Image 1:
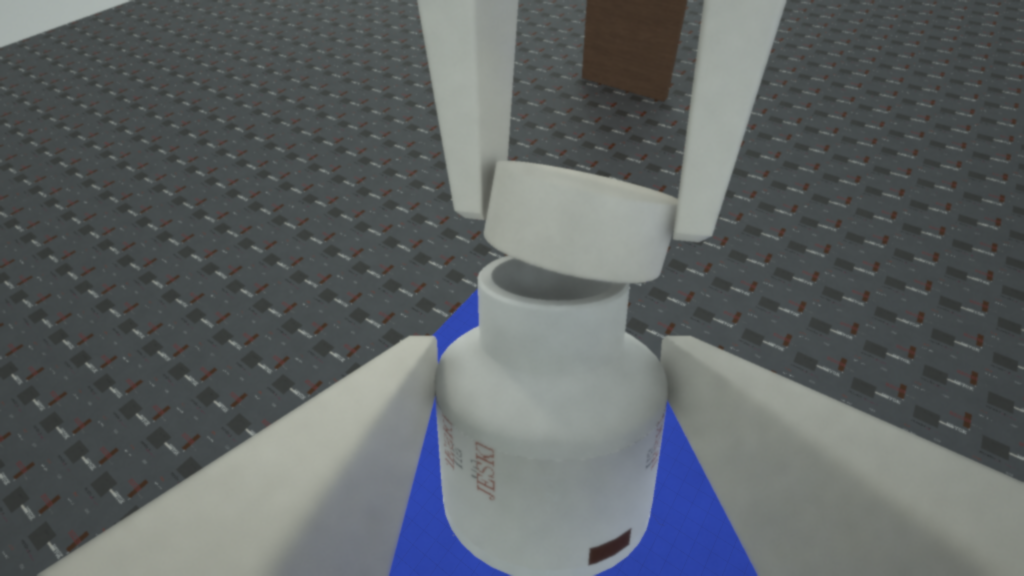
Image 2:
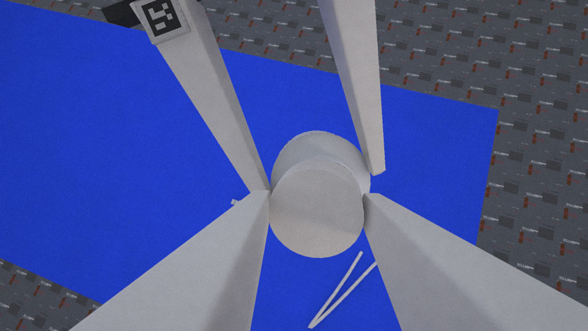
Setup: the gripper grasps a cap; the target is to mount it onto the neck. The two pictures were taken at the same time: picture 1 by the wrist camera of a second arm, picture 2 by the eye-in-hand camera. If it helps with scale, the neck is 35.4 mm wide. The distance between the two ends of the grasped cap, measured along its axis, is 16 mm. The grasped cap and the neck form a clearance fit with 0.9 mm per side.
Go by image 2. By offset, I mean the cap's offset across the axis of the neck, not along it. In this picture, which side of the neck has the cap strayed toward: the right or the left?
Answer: It has strayed toward the left.
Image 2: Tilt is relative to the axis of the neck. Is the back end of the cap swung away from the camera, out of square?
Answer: Yes
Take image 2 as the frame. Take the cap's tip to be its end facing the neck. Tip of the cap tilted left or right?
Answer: Right
